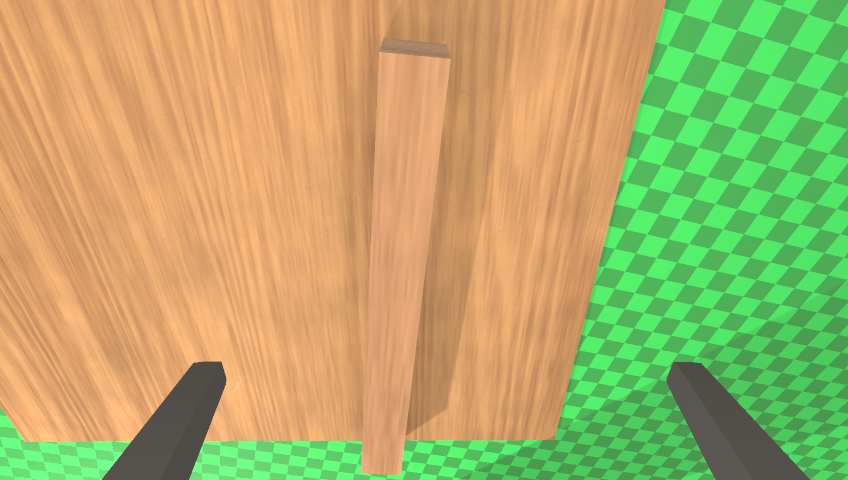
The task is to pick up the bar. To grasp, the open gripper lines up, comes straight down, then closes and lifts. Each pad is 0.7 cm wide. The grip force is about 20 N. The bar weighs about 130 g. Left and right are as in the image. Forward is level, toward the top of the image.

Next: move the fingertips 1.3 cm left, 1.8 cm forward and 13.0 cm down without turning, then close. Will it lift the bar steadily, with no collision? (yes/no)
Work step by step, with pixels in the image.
Open fingertips: (284, 120) and (526, 122)
Their height above the table: 0.8 cm
Way in: clear.
The fingers overlap it by 2.0 cm from their tips.
Width at the pads: 2.7 cm
Once gripped, the pads press on it about 5° from head-on.
Weight: about 130 g
Center of mass: (394, 307), 10.5 cm horizontally from the middle of where it's gripped
The pads can hold that.
Answer: yes
